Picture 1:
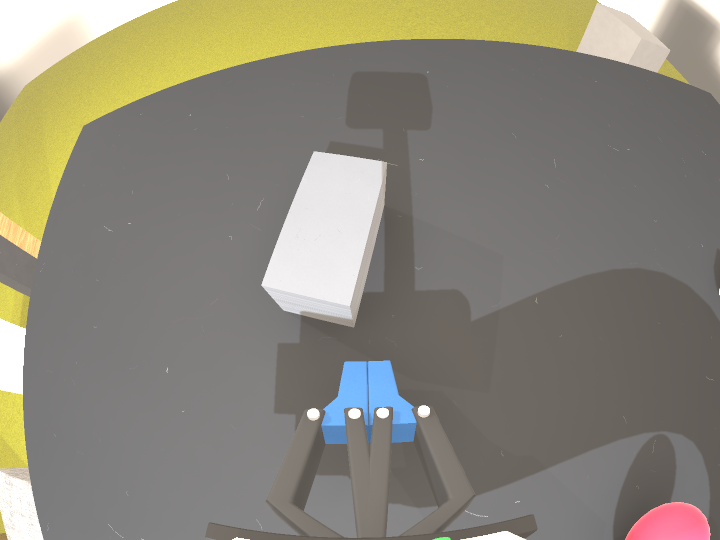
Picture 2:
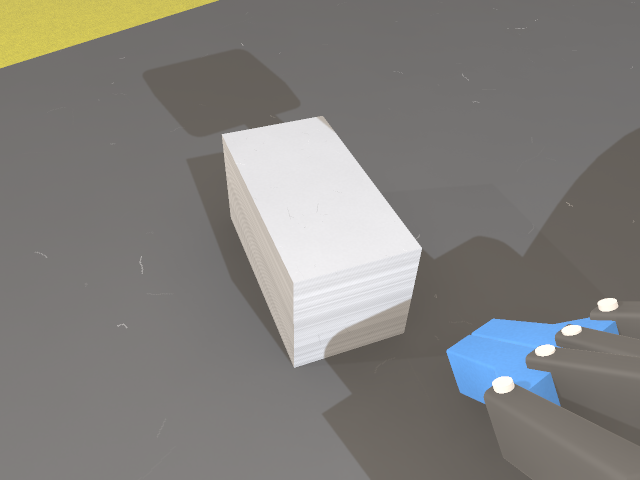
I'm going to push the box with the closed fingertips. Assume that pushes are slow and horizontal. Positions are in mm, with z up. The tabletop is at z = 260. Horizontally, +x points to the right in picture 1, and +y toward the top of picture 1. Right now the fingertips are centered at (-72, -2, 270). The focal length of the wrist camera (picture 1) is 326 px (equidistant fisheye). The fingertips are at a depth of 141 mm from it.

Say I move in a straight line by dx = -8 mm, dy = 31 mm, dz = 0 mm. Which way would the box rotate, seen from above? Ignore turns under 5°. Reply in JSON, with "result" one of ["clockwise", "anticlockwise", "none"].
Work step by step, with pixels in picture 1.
The push goes from (367, 372) to (349, 305).
In picture 1, it goes mostly up.
The center of mass is at (333, 237). Projected to the push's height, it's at (334, 246).
The push's line passes through the center of mass.
Pushing up, through the center of mass, slides it with almost no turn.
Answer: {"result": "none"}
